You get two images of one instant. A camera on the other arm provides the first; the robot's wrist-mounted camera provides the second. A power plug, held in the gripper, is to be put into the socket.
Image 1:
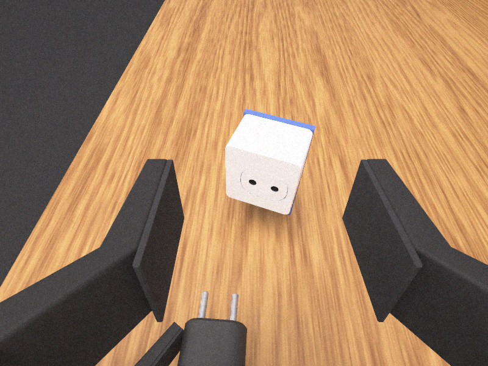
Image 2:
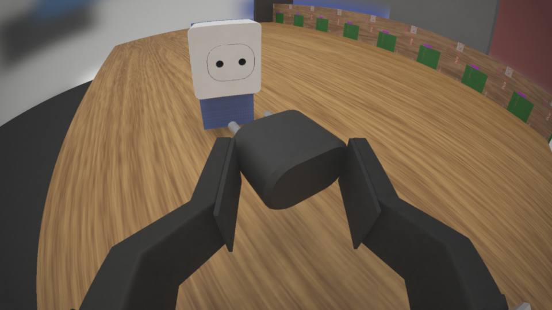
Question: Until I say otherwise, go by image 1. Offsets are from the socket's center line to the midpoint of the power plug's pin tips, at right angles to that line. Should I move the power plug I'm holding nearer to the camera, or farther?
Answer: I should move it nearer.
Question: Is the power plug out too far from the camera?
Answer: Yes
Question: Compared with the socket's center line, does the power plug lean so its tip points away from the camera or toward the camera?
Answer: Away
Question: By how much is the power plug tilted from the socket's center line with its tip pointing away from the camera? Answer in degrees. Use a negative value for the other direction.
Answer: 4
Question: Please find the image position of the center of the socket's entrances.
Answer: [263, 185]
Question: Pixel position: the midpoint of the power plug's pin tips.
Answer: [220, 293]
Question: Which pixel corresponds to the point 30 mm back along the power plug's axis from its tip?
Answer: [213, 345]
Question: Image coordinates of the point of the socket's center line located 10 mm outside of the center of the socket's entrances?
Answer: [259, 194]
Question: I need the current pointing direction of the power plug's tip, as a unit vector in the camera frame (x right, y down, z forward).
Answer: [0.07, -0.74, 0.66]
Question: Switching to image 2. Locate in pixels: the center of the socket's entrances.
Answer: [231, 62]
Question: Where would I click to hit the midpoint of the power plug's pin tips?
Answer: [249, 119]
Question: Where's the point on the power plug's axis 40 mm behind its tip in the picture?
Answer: [299, 165]
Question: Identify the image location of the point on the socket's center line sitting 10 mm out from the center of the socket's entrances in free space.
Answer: [232, 66]
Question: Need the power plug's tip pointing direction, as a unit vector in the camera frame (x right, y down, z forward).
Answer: [-0.53, -0.53, 0.67]
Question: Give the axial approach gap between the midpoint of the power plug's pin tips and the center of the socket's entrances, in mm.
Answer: 91.5 mm
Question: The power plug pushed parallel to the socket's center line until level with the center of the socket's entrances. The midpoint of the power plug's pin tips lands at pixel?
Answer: [231, 67]
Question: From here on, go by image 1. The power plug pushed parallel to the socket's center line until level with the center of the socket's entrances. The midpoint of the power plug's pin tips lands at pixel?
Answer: [263, 189]
